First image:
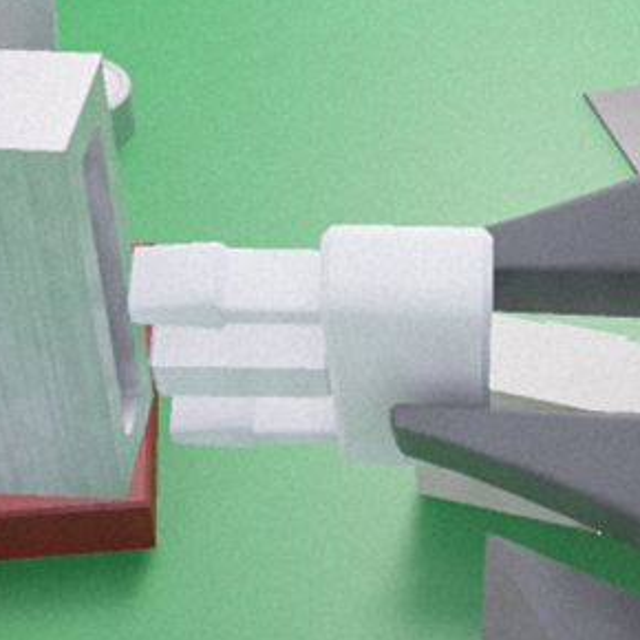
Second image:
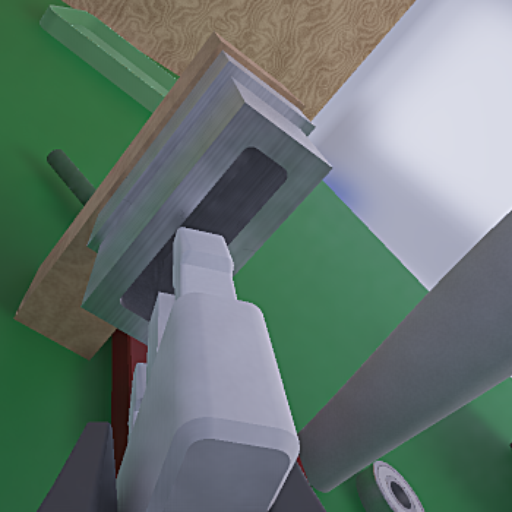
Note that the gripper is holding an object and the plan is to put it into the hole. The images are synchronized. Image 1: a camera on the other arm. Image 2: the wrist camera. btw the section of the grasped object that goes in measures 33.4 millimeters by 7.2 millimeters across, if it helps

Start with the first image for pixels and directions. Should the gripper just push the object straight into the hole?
Not yet. Roll the object 21° clockwise, as seen from its tail end. Move the object 6.4 mm up in the image and 10.0 mm toward the camera. Then guide it straight in.
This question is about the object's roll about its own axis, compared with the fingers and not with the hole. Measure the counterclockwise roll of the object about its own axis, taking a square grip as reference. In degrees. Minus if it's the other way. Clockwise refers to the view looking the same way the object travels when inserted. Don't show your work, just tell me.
-15
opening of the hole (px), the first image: (113, 286)
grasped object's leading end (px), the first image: (155, 351)
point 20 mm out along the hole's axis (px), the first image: (314, 294)
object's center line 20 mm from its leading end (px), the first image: (345, 354)
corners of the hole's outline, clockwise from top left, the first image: (98, 117), (141, 390), (127, 440), (80, 164)
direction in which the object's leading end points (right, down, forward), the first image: [-1.00, -0.01, -0.05]
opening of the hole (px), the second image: (199, 241)
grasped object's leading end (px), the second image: (175, 311)
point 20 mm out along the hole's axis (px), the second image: (205, 331)
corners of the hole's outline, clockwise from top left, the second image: (249, 142), (291, 173), (156, 326), (116, 302)
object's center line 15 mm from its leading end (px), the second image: (177, 389)
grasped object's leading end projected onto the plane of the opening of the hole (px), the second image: (175, 302)
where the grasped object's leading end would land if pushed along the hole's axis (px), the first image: (134, 350)
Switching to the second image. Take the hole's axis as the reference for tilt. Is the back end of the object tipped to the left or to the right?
right
